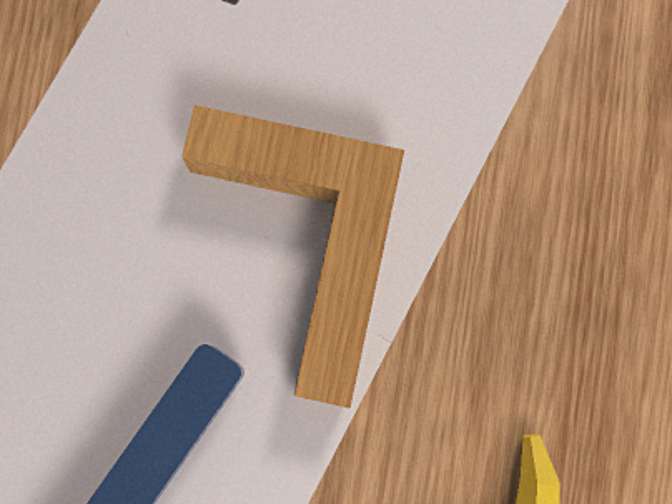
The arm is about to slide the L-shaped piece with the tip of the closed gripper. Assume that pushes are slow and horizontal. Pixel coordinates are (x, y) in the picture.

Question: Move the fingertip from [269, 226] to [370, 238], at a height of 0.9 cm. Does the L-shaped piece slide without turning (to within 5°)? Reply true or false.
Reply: true
